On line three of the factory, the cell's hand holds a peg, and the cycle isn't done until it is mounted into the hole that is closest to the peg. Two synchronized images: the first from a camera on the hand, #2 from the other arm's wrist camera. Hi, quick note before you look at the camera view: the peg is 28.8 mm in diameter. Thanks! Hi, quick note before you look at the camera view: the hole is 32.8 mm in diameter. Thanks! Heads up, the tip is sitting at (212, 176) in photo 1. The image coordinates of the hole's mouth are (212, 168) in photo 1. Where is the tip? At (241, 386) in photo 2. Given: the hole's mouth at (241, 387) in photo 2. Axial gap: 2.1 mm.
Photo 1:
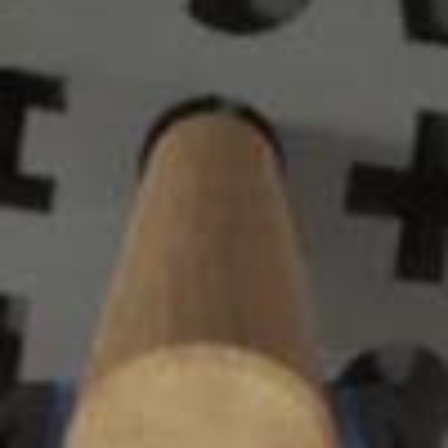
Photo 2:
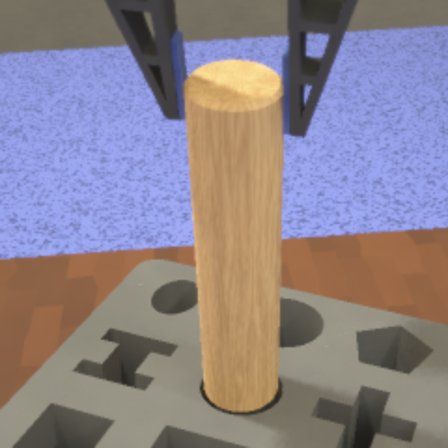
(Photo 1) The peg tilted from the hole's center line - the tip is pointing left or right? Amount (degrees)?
0 degrees
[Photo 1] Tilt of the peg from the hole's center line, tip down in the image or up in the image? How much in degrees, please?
9 degrees up
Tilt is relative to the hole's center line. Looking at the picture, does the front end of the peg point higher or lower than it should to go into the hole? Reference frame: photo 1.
higher
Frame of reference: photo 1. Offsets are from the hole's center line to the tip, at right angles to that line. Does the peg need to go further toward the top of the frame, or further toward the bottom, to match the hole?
Further toward the top
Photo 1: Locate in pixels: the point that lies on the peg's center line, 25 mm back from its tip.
(211, 206)
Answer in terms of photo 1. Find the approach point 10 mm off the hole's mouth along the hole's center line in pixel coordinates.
(212, 172)
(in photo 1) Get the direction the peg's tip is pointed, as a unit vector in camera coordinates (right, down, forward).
[0.05, -0.12, 0.99]
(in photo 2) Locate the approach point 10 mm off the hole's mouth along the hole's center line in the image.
(242, 367)
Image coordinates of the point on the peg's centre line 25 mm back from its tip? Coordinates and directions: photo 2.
(240, 340)
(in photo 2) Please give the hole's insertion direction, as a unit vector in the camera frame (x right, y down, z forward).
[-0.07, 0.81, 0.59]
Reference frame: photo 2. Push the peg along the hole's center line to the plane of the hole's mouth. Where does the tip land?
(241, 390)
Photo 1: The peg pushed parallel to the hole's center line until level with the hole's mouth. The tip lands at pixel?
(212, 175)
